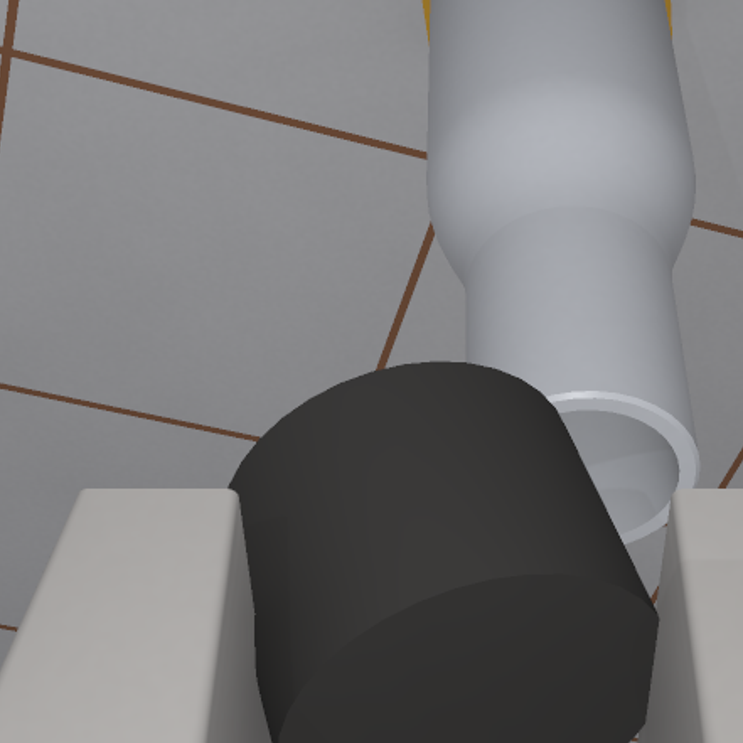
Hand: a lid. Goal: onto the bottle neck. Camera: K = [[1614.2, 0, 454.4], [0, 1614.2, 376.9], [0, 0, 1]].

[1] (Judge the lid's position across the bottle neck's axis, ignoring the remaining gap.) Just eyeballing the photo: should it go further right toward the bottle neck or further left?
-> It should go further right.
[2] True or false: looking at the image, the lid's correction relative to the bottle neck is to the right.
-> True
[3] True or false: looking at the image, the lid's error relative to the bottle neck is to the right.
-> False
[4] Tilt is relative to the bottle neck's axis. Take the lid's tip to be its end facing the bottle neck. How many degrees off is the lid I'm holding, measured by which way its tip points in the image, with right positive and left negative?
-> -16°
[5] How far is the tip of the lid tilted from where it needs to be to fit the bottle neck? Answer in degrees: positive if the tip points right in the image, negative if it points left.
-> -16°
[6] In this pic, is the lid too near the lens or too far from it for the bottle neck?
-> Too near
